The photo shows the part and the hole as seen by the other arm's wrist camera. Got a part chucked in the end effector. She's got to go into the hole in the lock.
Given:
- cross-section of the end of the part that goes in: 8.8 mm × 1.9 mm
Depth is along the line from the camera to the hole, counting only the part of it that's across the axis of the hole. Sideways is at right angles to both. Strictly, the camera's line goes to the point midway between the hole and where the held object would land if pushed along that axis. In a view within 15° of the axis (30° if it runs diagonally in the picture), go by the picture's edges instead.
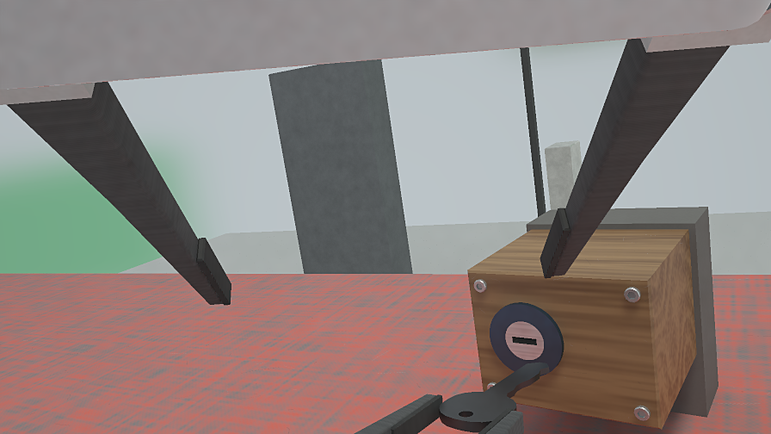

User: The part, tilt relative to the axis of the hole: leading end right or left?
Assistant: right
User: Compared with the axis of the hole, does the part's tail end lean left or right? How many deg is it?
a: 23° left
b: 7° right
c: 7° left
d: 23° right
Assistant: c
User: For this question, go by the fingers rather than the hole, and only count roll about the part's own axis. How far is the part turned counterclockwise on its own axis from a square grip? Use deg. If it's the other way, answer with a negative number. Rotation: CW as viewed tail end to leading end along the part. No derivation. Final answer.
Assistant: 0
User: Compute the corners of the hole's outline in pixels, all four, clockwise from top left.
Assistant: [512, 336], [536, 339], [537, 345], [512, 342]
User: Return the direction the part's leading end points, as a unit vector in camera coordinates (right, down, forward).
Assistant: [0.63, -0.12, 0.77]
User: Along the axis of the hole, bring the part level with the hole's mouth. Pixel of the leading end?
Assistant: [560, 346]
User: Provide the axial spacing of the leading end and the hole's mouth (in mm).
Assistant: 15.8
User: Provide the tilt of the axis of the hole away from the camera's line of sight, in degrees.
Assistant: 34
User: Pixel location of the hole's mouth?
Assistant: [524, 340]
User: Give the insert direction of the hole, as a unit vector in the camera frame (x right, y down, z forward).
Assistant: [0.57, -0.23, 0.78]
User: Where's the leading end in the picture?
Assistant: [543, 365]
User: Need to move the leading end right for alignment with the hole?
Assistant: no
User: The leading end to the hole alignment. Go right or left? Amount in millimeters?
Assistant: 10.1 mm left
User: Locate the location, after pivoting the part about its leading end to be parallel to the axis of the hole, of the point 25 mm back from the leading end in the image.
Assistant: [511, 400]
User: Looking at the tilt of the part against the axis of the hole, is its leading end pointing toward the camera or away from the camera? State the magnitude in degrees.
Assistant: 3° away
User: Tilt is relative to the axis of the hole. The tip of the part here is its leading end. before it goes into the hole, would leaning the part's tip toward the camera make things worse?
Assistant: no
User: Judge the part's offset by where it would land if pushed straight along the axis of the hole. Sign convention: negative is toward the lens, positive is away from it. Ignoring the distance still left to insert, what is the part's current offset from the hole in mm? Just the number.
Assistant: -8.8
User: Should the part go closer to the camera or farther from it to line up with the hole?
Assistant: Farther
